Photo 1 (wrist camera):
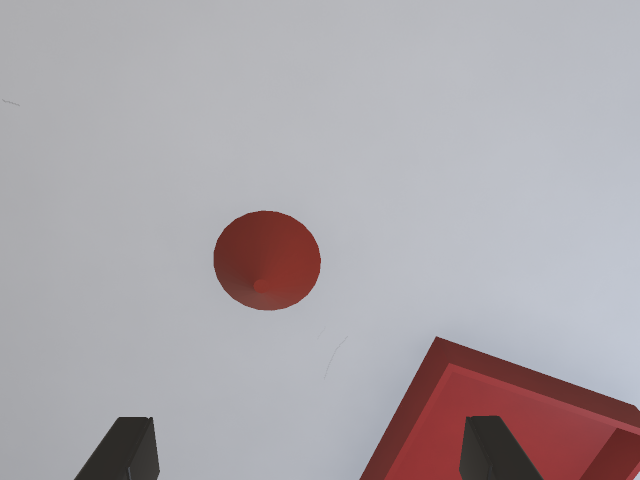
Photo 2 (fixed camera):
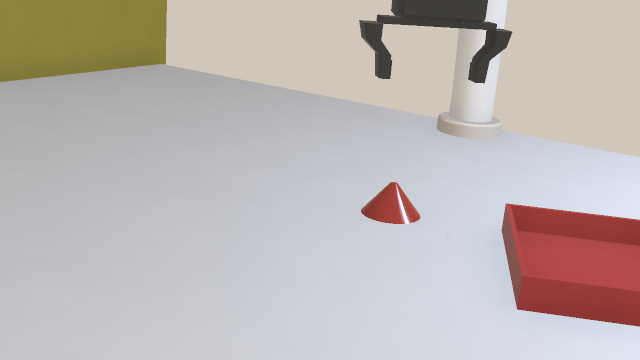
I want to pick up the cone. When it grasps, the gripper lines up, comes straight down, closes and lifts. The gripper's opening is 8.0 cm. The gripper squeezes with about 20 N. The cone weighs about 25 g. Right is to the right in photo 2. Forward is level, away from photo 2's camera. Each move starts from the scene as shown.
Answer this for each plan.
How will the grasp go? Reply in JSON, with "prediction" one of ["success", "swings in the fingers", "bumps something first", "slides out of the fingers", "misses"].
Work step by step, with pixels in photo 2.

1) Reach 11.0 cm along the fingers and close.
Open fingertips: (375, 194) and (456, 195)
Their height above the table: 1.8 cm
Way in: clear.
The fingers overlap it by 1.2 cm from their tips.
They meet a corner or a slope.
That's too steep for friction to hold.
Answer: {"prediction": "slides out of the fingers"}

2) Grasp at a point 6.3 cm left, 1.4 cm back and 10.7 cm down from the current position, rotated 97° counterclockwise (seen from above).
Open fingertips: (335, 179) and (366, 206)
Their height above the table: 2.1 cm
Way in: clear.
Between the pads: nothing. They close 2.2 cm to the side of it.
Answer: {"prediction": "misses"}
